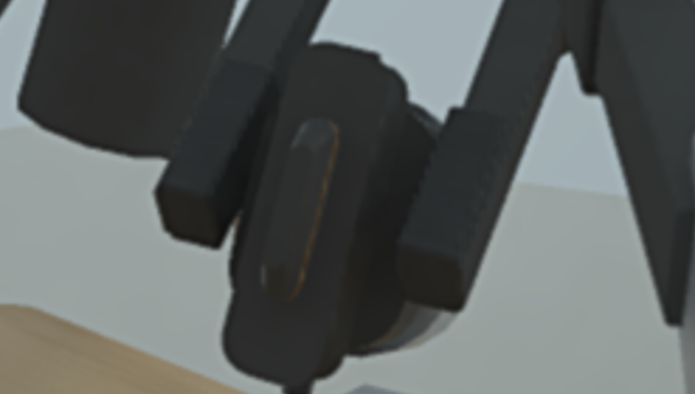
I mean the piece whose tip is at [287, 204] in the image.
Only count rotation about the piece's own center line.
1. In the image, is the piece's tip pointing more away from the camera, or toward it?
Toward
